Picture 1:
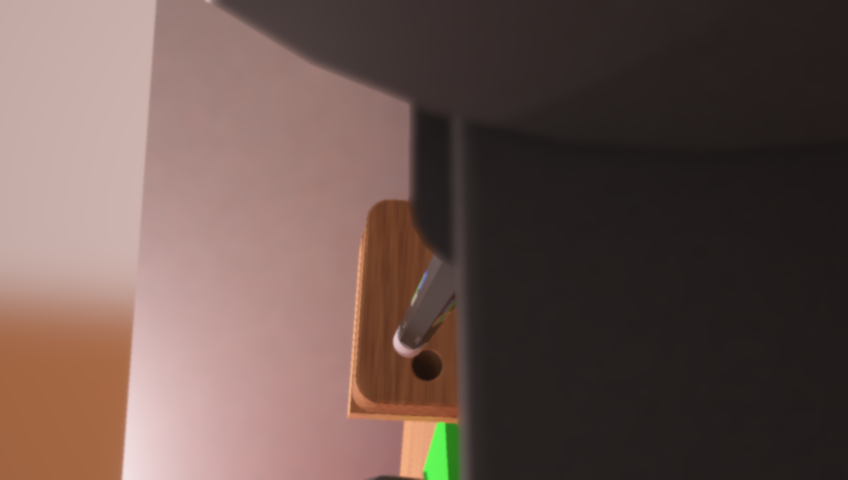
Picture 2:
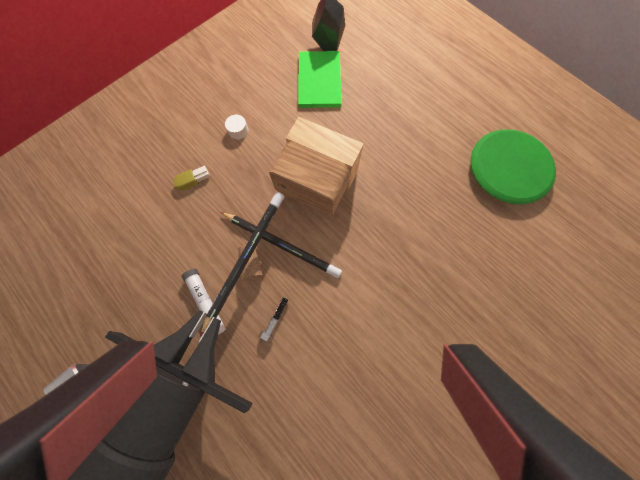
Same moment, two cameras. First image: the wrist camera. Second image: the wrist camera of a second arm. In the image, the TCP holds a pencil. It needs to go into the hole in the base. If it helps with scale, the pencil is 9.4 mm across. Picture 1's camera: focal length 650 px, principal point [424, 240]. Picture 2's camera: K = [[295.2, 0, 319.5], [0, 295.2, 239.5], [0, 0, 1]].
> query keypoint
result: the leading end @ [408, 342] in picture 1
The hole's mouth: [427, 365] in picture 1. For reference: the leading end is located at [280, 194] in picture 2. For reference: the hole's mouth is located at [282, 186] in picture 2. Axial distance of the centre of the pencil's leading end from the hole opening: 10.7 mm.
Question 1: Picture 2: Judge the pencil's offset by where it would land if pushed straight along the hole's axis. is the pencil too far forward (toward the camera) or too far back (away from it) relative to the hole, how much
too far forward, 8.9 mm
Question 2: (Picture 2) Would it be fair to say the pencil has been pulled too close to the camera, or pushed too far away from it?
pulled
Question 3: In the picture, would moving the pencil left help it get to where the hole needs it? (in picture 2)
Yes
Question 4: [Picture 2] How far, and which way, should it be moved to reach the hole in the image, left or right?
2.1 mm left
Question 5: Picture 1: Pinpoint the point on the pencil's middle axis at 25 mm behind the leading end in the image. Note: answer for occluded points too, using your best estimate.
[418, 326]
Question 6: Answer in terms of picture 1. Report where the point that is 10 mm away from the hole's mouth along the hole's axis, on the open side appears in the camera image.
[432, 360]
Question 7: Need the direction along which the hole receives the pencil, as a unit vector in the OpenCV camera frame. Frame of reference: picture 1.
[-0.13, 0.33, 0.93]
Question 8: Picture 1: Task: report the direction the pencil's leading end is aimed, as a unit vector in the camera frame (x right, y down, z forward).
[-0.13, 0.33, 0.93]
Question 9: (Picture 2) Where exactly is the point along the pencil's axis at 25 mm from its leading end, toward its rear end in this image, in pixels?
[268, 215]
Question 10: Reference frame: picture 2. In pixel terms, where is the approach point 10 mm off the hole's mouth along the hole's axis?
[277, 194]
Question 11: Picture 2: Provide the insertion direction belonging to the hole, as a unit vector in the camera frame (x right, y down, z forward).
[0.44, -0.87, 0.23]
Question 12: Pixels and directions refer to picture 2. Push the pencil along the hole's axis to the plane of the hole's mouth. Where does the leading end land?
[285, 184]
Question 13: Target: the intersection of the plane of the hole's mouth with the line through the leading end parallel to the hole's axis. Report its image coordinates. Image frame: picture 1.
[404, 348]
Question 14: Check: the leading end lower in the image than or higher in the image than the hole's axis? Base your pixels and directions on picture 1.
higher
